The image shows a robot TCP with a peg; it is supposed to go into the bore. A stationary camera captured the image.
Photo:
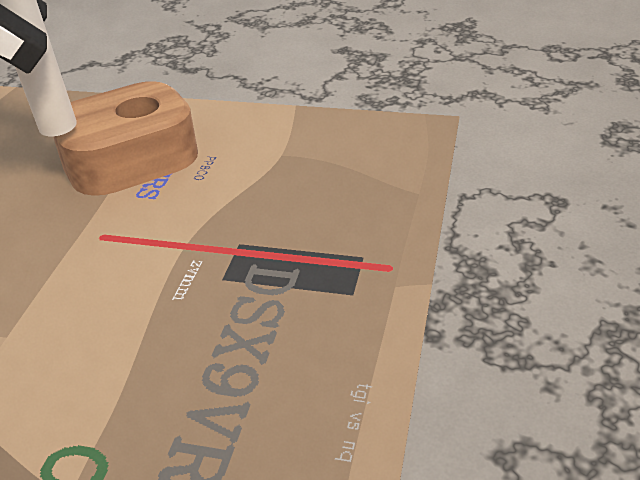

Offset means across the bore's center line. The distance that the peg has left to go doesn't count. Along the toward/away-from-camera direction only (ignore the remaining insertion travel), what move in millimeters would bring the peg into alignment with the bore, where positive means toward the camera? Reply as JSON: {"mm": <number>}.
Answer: {"mm": -7.7}
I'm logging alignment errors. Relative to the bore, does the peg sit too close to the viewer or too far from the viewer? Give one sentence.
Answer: It sits too close to the viewer.
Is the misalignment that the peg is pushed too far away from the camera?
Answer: No
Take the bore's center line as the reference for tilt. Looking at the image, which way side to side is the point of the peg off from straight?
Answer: Right
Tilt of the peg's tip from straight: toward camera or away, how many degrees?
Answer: Away, 2.3°
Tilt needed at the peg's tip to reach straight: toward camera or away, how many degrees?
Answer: Toward, 2.3°
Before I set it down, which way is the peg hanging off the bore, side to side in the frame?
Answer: Left
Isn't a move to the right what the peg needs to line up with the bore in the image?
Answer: Yes
